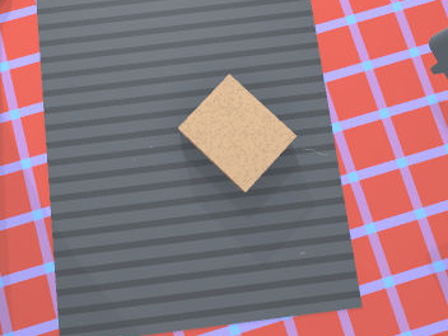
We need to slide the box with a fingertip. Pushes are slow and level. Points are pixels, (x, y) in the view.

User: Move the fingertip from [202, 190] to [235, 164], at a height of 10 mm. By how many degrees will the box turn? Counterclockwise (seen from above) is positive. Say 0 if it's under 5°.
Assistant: 15
